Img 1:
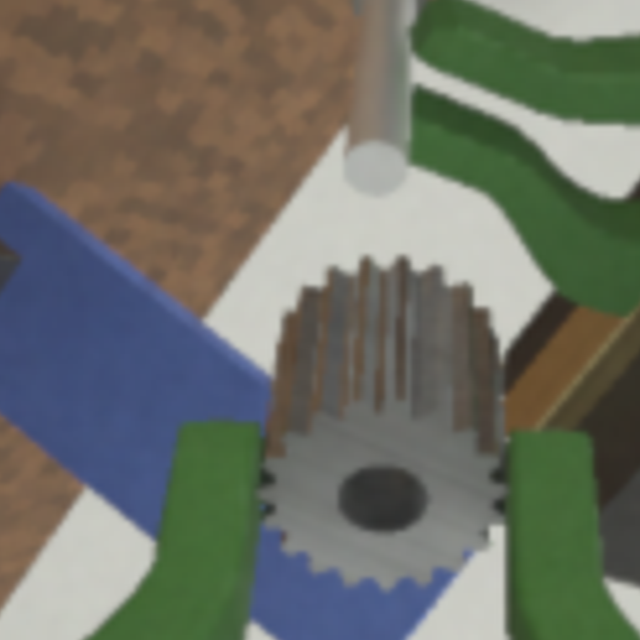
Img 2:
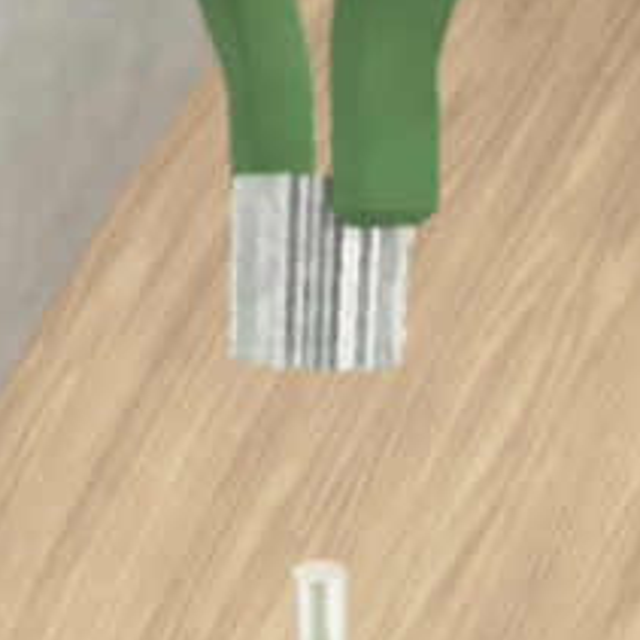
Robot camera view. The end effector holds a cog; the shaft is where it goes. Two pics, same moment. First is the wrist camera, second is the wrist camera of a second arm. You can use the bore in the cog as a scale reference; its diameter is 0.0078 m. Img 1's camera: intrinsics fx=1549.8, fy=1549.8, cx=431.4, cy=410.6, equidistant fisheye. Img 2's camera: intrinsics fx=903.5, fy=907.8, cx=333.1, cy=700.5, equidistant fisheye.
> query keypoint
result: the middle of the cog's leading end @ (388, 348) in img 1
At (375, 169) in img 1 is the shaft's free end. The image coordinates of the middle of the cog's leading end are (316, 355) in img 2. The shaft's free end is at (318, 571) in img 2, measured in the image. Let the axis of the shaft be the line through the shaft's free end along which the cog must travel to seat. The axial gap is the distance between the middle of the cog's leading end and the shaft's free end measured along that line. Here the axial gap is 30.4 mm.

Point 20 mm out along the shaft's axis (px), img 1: (366, 276)
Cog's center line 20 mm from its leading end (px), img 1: (383, 484)
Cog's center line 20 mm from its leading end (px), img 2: (322, 195)
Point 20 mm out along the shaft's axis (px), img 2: (314, 430)
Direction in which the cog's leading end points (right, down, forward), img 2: [-0.04, 0.86, 0.51]
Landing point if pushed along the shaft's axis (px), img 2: (322, 579)
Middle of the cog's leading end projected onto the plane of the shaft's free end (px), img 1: (398, 176)
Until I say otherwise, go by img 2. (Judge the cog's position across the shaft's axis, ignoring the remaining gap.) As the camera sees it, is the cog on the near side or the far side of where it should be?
the near side
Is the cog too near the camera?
Yes
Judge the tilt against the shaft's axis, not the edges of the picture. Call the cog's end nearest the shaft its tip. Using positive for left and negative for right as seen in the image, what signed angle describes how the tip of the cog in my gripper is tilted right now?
4°
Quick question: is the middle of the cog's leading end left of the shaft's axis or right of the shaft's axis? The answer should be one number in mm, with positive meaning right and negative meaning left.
0
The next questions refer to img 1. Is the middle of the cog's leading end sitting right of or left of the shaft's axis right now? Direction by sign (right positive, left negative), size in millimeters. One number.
3
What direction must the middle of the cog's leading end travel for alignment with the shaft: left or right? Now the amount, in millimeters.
Left, 3 mm
